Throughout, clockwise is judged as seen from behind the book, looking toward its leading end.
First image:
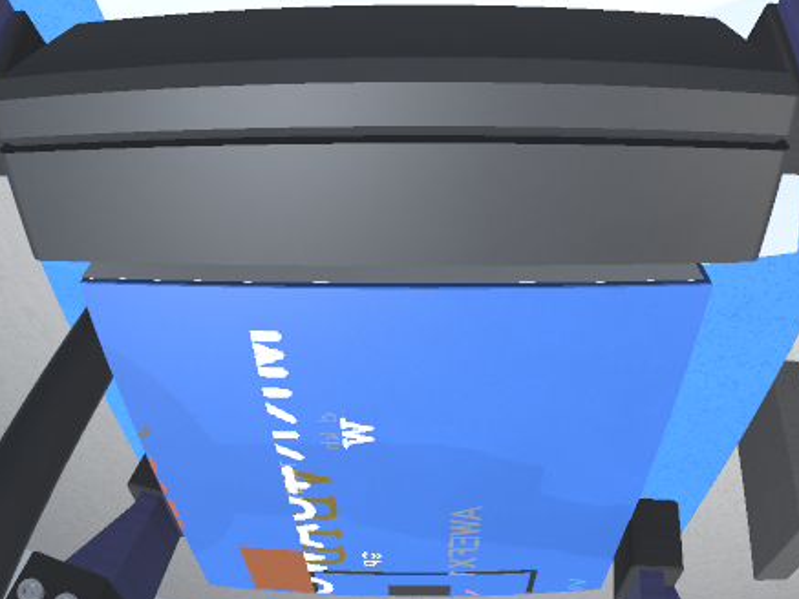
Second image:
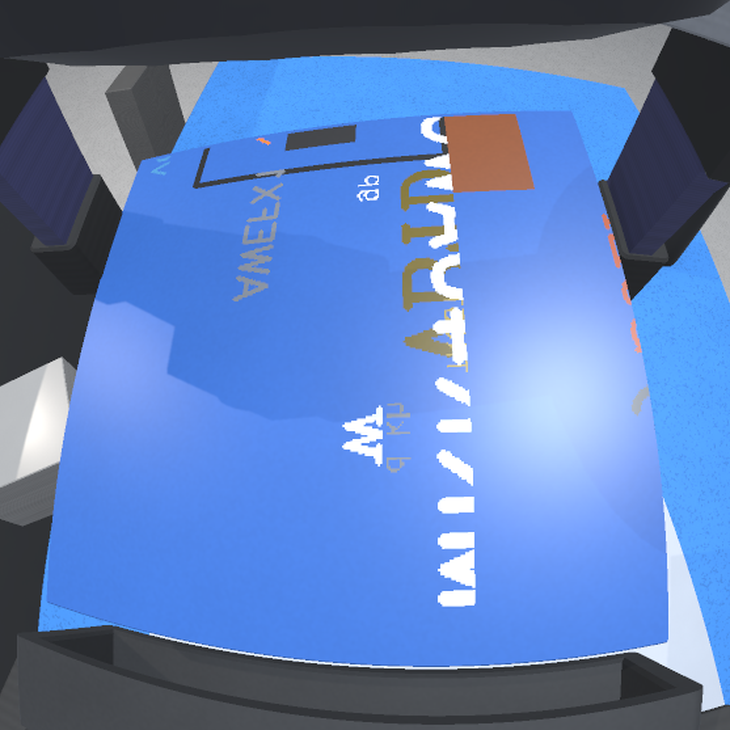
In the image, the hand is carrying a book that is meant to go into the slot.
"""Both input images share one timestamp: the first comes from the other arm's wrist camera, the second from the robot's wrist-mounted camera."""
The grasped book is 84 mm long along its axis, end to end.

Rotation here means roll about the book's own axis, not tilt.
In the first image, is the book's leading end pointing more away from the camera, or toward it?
Toward

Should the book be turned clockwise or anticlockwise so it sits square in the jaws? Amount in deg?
10° anticlockwise
